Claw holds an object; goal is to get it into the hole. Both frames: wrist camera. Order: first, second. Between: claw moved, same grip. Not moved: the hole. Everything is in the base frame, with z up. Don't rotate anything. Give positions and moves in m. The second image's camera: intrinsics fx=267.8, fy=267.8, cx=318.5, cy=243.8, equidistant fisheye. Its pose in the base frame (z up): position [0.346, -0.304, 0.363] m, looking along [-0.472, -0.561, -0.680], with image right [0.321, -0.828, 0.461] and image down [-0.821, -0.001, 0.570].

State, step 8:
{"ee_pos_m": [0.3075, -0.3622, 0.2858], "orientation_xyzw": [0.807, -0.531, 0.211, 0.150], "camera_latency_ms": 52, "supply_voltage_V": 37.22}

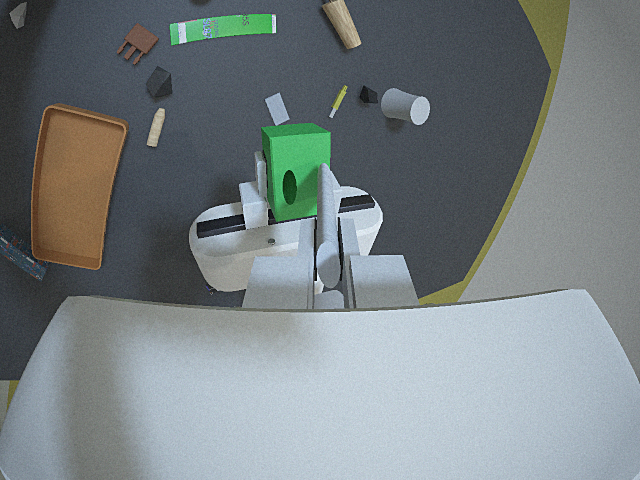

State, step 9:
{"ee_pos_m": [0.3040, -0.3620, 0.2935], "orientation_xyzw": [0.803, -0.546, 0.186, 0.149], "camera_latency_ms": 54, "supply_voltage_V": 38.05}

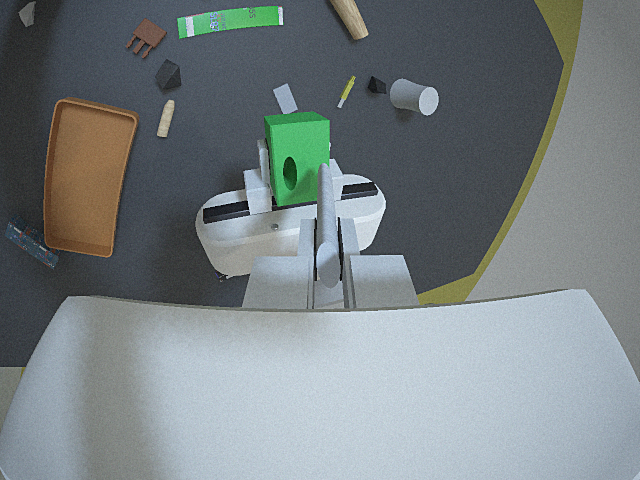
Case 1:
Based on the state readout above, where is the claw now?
[0.3040, -0.3620, 0.2935]

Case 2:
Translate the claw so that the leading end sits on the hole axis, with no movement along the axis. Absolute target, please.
[0.2993, -0.3476, 0.2905]
